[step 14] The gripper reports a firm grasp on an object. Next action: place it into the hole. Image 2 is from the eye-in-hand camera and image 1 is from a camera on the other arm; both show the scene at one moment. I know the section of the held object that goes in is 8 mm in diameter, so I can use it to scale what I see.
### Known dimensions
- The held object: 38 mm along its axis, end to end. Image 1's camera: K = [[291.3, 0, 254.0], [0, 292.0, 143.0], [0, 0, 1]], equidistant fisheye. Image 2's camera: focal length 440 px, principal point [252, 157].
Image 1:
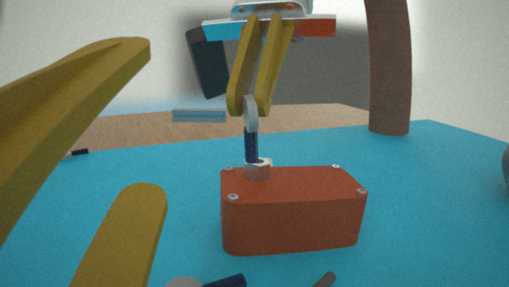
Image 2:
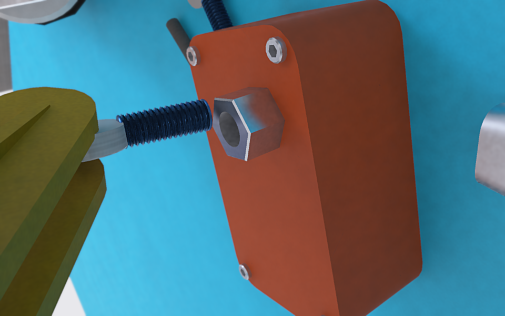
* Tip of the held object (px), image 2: [206, 114]
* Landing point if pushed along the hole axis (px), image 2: [214, 112]
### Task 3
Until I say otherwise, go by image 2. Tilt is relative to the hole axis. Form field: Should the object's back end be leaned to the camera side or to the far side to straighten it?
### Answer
The back end should be leaned 6° to the camera side.
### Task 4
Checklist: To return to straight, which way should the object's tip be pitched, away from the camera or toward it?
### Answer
The tip should be pitched 6° away from the camera.
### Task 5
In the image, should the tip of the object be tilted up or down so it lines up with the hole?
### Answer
up
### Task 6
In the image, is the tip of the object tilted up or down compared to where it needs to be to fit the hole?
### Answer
down
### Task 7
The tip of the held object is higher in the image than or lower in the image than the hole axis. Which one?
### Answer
Higher
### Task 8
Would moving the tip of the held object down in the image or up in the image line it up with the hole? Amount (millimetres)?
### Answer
Down, 5.1 mm
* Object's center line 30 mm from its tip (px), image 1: [249, 111]
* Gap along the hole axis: 2.1 mm
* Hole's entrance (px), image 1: [256, 161]
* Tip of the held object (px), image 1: [251, 160]
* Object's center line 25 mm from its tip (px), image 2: [100, 136]
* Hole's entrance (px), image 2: [229, 129]
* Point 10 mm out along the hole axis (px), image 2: [192, 143]
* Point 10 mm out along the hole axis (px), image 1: [257, 144]
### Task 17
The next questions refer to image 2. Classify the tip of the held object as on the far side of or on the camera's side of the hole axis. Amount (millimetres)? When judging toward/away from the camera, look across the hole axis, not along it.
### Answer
Far side, 4.4 mm
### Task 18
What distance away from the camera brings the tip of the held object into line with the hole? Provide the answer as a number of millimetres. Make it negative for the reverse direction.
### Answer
-4.4
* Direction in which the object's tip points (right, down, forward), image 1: [0.03, 0.90, 0.42]
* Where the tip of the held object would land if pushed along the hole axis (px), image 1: [251, 164]
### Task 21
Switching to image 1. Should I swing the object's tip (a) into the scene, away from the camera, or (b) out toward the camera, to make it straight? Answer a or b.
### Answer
b
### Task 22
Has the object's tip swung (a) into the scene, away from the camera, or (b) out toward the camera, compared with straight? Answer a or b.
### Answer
a
